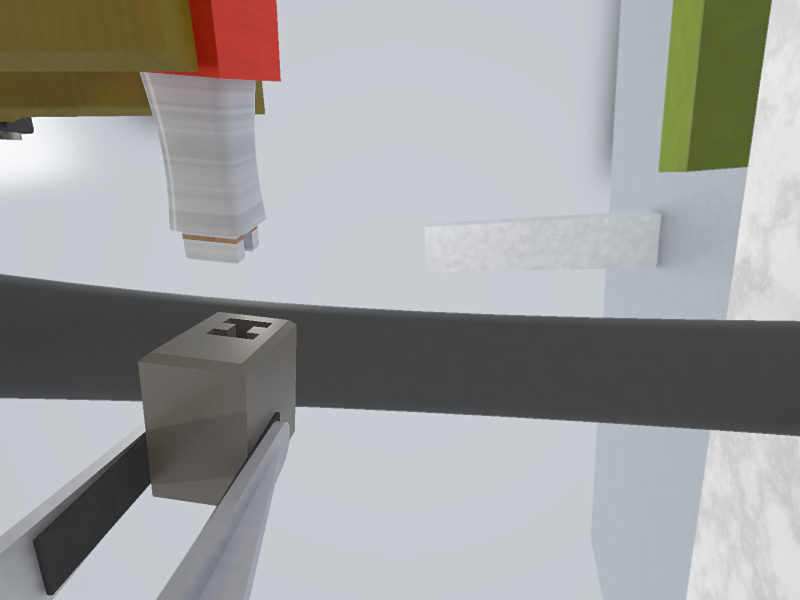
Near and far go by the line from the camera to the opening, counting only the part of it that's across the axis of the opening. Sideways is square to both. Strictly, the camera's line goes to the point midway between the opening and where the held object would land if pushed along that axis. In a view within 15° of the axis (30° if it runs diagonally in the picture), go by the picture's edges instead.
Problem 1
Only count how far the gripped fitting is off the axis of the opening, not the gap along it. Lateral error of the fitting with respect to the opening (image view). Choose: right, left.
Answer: Left

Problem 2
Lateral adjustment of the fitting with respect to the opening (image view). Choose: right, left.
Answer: Right

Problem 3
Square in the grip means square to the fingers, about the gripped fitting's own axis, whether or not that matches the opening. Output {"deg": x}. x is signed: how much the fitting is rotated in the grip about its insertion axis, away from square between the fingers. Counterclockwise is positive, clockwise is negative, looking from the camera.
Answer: {"deg": -7}

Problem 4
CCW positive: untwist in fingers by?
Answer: +7°

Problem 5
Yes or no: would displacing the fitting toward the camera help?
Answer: No

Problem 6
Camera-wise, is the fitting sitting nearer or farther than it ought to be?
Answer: nearer

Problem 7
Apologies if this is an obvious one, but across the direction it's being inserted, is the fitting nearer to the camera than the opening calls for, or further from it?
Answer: nearer

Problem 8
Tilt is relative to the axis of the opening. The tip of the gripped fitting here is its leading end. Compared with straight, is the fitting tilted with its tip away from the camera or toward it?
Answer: It's tilted with its tip away from the camera.

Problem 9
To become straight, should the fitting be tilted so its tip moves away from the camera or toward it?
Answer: It should be tilted so its tip moves toward the camera.

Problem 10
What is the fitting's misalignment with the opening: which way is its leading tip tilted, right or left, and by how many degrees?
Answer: Right, 5 degrees

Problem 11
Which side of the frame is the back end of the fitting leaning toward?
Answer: Left

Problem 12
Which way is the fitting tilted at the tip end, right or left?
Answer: Right
